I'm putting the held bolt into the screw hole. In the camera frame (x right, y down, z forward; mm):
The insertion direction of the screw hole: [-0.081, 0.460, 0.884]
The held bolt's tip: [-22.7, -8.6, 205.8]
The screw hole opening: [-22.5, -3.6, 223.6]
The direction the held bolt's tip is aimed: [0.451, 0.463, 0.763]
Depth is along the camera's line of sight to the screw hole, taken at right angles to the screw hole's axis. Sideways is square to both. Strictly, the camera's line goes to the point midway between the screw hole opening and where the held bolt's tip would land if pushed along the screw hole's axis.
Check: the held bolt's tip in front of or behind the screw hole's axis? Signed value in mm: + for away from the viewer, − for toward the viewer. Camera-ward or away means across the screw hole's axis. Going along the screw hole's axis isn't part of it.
-3.7

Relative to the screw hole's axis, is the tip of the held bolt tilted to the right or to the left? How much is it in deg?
31° right

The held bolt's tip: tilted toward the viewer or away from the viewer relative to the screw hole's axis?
toward

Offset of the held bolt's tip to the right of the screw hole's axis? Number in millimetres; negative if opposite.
-1.9
